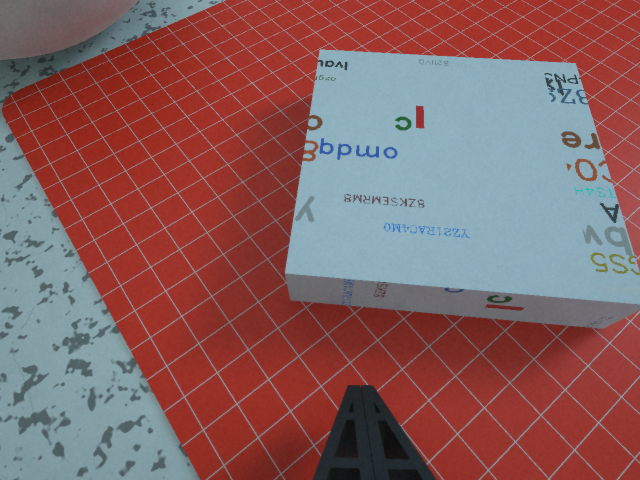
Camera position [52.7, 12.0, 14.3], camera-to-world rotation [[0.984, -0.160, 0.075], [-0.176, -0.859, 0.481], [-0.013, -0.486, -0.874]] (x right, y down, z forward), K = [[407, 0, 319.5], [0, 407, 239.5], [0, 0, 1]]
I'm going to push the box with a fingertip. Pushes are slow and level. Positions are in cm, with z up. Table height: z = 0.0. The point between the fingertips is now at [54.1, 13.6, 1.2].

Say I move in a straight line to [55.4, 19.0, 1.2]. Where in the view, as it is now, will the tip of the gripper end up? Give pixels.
[363, 238]

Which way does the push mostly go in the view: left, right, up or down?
up

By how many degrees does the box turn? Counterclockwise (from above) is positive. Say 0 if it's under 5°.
-10
